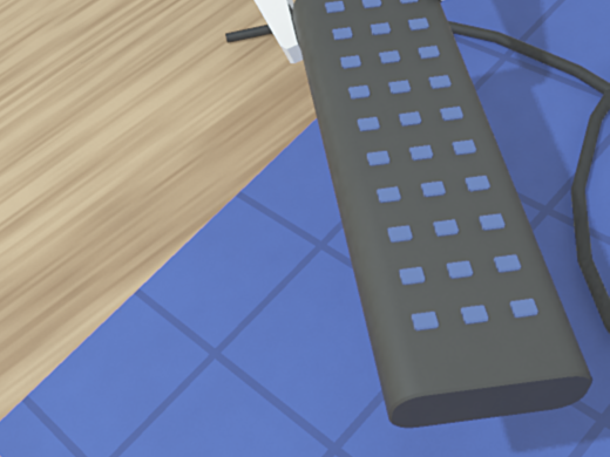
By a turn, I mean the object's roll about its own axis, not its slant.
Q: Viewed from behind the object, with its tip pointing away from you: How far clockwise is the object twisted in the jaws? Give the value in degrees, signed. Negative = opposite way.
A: -21

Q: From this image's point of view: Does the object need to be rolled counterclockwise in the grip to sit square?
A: yes
